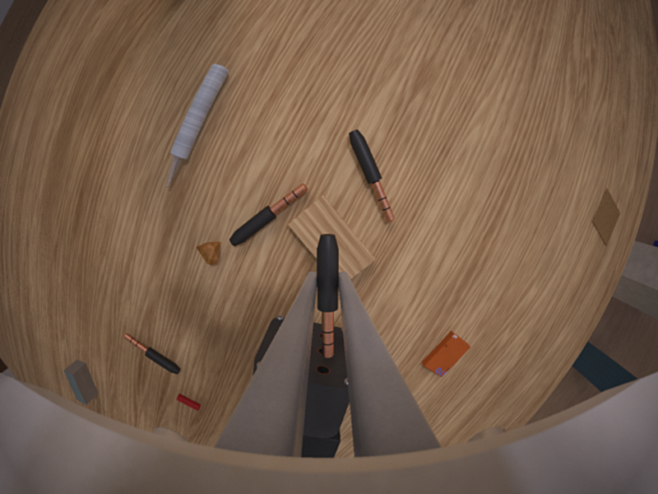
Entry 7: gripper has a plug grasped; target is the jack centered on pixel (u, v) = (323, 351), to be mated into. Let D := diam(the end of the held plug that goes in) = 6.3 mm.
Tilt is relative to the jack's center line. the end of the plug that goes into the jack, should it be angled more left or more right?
left
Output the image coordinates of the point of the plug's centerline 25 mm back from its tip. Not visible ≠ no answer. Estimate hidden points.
(327,316)
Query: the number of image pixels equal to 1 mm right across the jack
1.6
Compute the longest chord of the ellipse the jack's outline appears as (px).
11
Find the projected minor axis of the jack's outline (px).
6
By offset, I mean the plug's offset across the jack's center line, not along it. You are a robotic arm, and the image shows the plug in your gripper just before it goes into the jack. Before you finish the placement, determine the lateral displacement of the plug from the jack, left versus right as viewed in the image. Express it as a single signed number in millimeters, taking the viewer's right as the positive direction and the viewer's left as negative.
+3 mm
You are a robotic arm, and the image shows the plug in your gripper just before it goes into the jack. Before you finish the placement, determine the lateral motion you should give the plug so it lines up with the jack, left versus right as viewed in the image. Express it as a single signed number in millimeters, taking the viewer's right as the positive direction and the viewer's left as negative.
-3 mm
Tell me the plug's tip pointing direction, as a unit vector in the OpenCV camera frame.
[0.00, 0.97, 0.22]
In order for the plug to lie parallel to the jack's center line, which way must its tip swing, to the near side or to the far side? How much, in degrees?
2° to the near side
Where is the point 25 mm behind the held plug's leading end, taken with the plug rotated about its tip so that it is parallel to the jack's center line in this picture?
(337,317)
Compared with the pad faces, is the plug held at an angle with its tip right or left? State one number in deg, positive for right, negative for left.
0
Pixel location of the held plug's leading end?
(327,355)
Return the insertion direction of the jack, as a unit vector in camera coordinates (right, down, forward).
[-0.20, 0.96, 0.21]
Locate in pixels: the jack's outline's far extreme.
(324,348)
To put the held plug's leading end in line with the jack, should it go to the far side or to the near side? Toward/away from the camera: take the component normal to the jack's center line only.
far side
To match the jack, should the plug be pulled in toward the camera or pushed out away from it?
Pushed out
